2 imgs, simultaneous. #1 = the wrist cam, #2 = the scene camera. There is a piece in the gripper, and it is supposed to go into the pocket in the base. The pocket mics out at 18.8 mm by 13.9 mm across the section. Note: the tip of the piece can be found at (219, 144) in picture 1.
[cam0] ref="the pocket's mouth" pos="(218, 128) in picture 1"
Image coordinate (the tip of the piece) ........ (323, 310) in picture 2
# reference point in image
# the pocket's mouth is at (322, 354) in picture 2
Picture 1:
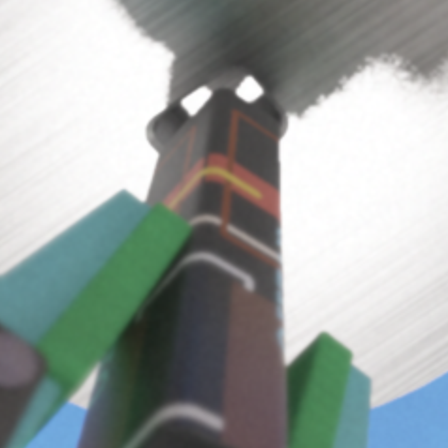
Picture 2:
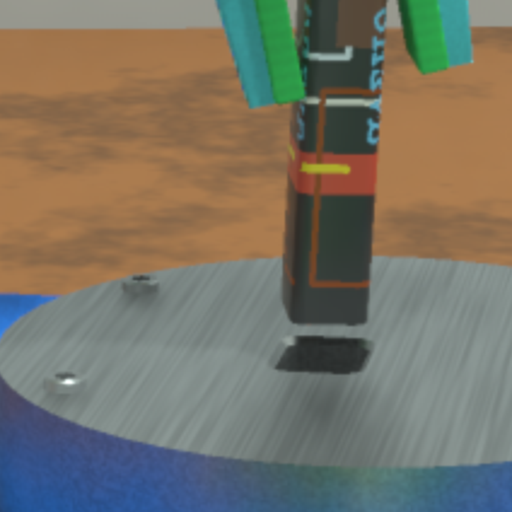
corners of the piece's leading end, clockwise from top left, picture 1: (220, 81), (287, 126), (217, 204), (149, 163)
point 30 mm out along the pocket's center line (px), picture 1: (199, 224)
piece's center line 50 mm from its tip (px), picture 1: (189, 369)
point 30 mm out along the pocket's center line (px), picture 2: (327, 178)
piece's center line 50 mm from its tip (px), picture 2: (340, 14)
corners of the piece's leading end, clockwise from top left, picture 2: (279, 295), (355, 296), (369, 325), (290, 325)
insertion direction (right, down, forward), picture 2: [-0.05, 0.98, 0.19]
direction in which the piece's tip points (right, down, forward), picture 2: [-0.08, 0.98, 0.19]
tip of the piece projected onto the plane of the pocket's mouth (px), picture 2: (322, 352)
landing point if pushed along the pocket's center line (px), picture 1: (222, 125)
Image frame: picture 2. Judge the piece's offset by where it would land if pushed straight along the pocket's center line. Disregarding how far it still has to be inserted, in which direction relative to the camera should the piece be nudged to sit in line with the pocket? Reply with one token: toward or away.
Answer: toward
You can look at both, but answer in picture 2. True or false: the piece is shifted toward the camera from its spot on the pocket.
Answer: False
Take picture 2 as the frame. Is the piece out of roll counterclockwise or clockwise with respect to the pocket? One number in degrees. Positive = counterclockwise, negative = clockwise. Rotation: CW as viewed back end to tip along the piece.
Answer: 14.9
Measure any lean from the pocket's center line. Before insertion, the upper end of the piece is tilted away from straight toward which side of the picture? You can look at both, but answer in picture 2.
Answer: Right
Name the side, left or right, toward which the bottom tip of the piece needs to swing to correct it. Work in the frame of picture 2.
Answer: right
